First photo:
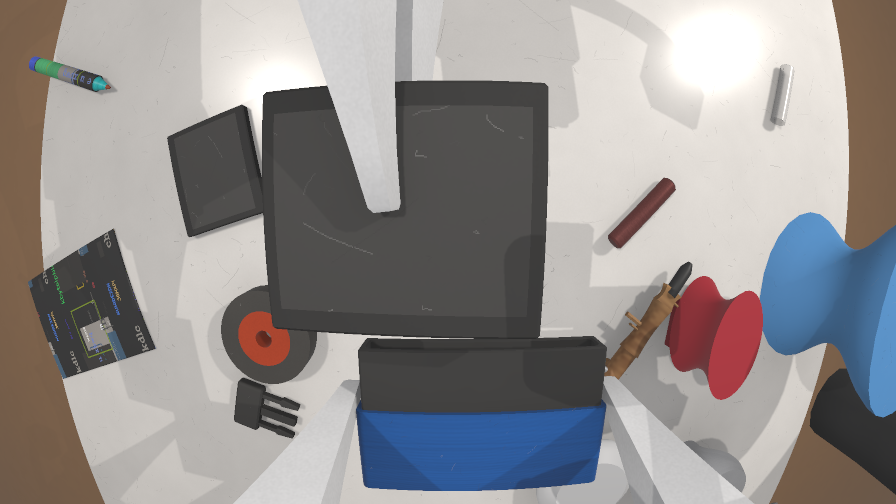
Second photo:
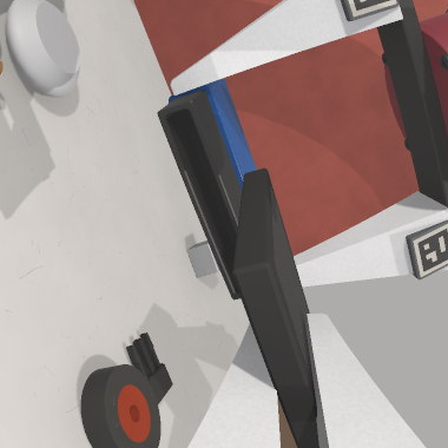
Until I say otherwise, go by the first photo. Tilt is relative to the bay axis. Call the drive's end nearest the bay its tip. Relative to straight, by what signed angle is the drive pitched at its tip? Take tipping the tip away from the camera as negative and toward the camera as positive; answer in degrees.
-6°
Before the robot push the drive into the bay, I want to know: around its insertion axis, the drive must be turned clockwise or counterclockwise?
Counterclockwise
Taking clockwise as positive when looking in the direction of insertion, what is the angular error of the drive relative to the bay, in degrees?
2°
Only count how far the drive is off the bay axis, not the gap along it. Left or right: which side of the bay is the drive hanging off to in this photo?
left
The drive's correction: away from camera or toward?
Away from the camera.
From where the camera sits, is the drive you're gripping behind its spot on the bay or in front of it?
In front
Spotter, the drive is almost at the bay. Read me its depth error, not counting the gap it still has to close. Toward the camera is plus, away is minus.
+15.1 mm
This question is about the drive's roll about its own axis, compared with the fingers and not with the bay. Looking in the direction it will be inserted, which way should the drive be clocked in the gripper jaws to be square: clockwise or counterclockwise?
Clockwise
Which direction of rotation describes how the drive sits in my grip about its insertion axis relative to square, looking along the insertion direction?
Counterclockwise
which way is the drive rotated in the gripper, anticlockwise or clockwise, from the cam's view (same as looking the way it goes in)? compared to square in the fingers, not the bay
anticlockwise
